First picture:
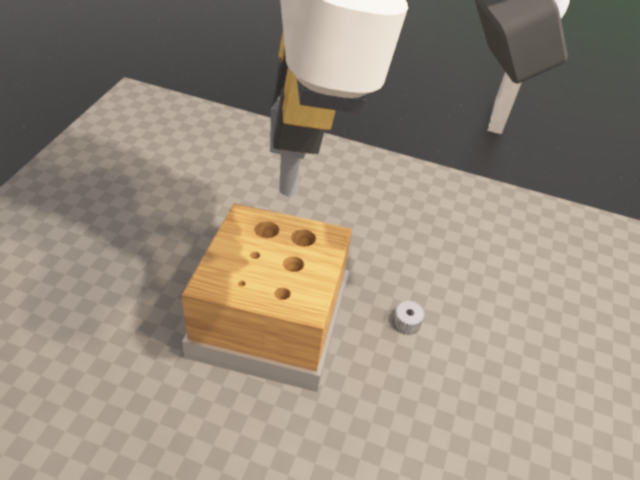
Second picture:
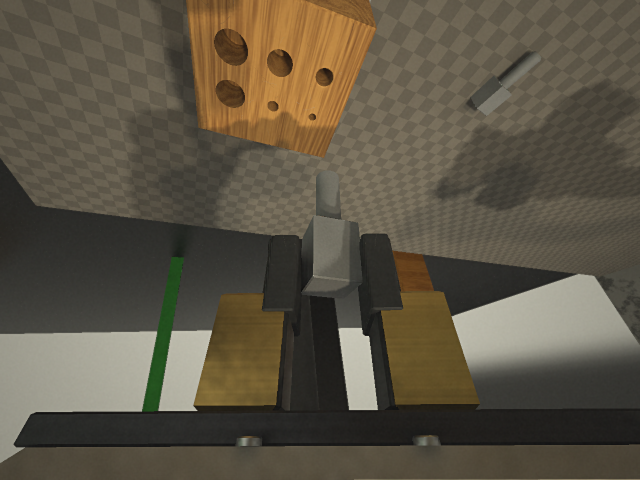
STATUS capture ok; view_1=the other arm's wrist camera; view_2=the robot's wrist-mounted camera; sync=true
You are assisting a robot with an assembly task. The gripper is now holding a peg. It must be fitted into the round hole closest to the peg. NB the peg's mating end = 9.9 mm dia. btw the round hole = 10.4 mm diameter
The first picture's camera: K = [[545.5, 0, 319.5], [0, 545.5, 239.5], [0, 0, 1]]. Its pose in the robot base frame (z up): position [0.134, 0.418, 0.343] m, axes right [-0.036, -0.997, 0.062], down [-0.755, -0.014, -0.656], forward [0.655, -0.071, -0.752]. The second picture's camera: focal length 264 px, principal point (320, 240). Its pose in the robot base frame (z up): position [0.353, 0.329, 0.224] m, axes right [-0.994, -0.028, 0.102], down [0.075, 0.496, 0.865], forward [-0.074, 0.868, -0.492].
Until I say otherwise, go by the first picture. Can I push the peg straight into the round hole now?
Yes. It's lined up and straight, so push it straight in.
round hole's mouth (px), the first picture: (282, 293)
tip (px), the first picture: (288, 192)
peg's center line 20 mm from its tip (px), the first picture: (290, 160)
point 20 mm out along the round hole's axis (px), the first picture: (283, 271)
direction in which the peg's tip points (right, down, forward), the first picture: [-0.09, 0.73, 0.68]
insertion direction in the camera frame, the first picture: [-0.09, 0.73, 0.68]
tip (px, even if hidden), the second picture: (327, 176)
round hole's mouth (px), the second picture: (324, 77)
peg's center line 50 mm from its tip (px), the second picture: (330, 285)
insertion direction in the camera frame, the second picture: [-0.01, -0.85, 0.52]
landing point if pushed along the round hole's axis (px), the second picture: (324, 77)
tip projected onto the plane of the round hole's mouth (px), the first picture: (282, 293)
